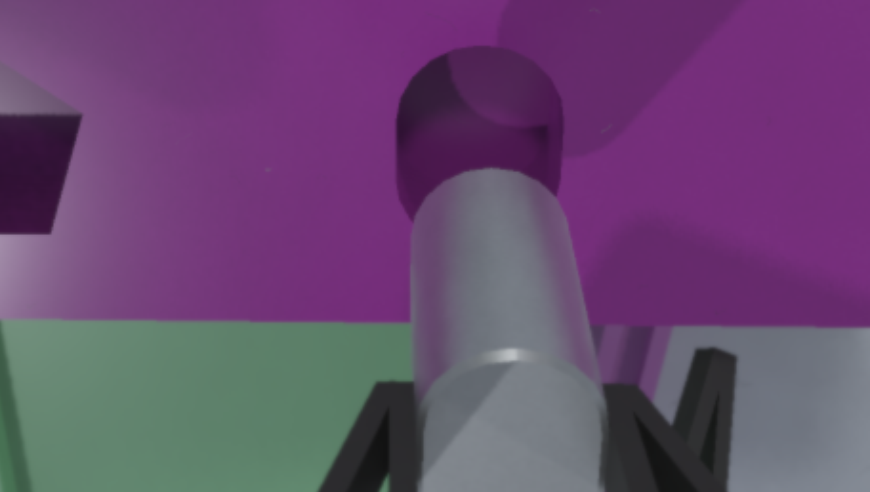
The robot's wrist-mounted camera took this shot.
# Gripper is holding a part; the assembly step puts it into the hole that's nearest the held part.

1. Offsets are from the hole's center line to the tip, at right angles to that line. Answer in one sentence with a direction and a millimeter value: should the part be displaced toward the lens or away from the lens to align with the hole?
It should be displaced 3 mm toward the lens.

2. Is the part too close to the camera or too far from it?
Too far

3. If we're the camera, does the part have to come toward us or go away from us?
toward us
